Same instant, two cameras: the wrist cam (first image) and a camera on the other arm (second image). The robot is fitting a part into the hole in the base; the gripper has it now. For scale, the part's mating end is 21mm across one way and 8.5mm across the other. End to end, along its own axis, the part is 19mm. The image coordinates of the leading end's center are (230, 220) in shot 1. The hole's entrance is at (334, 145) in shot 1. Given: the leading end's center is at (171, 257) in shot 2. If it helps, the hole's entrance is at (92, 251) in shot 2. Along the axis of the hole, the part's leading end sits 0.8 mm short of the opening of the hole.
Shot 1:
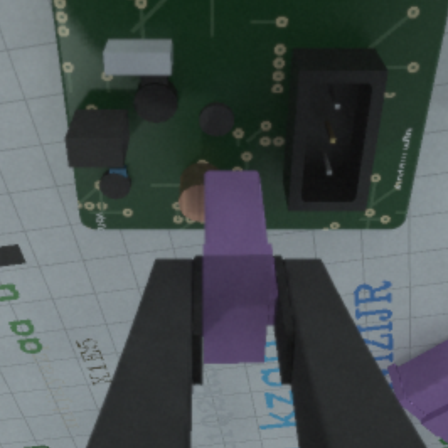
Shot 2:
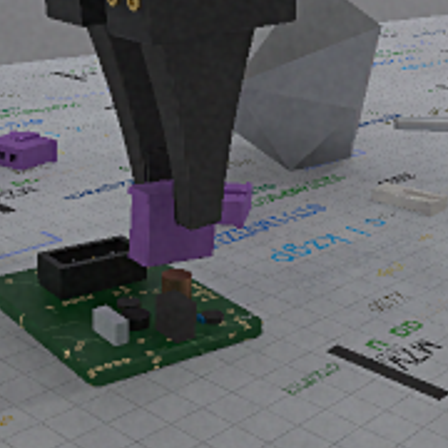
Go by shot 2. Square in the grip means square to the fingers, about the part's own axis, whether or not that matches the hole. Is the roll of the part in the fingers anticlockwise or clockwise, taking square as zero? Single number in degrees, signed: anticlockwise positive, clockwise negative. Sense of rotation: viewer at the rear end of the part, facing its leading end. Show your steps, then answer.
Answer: Across its leading end, its midline runs from (136, 262) to (204, 251)
Square in the fingers, that would run from (136, 262) to (204, 251)
So it's rolled about 0°
Final answer: 0

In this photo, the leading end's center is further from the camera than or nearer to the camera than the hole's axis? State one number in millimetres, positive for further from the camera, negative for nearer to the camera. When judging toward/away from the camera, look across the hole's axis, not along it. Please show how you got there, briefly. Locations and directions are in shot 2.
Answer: Shot 2: leading end at (171, 257), hole at (92, 251)
Shot 1: leading end at (230, 220), hole at (334, 145)
Let g be the gap along the axis, d the offset away from shot 2's camera, and s the offset to the right in shot 2
s ≈ 20.1 mm
In shot 2 it looks -1.8 mm out along the axis: 0.93 g + 0.36 d - 0.02 s = -1.8
In shot 1 it looks -19.7 mm across the axis (right is positive): 0.6 d - 0.8 s = -19.7
Solving: g = 0.8 mm, d = -6.0 mm
Final answer: -6.0

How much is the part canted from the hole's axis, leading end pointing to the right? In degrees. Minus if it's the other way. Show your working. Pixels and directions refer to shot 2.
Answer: Leading end at (171, 257)
10 mm back along its center line: (173, 219)
If it were straight, that would be at (172, 220)
The difference has a component of 2.0 px to the right
At about 3.99 px/mm, that's 2.0 / 3.99 = 0.5 mm
Its rear end leans asin(0.5 / 10) = 3° that way, so its leading end points to the left
Final answer: -3
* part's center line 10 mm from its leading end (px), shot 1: (233, 266)
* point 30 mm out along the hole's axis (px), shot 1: (383, 287)
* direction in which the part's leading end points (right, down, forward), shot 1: [-0.01, -0.56, 0.83]
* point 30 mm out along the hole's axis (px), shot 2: (90, 137)
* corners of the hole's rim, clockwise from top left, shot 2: (47, 253), (119, 238), (137, 248), (63, 265)
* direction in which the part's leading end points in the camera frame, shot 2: [-0.09, 0.94, 0.34]
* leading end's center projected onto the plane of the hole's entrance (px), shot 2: (171, 260)
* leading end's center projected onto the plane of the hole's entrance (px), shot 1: (230, 217)
